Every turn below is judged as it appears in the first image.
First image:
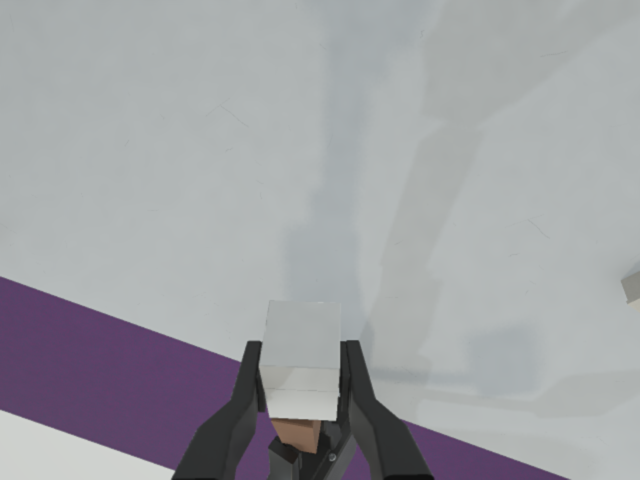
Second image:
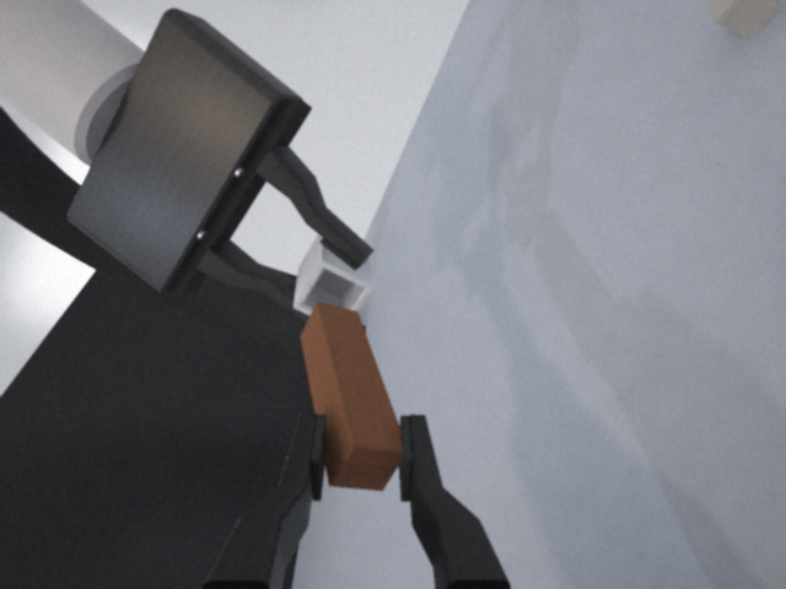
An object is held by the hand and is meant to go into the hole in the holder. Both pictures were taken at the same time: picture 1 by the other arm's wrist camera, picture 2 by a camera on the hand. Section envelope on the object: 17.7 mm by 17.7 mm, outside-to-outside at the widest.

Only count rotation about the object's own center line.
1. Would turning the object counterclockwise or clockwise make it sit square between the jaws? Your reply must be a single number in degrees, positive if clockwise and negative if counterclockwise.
23
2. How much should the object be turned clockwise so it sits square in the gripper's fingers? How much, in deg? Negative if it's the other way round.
23
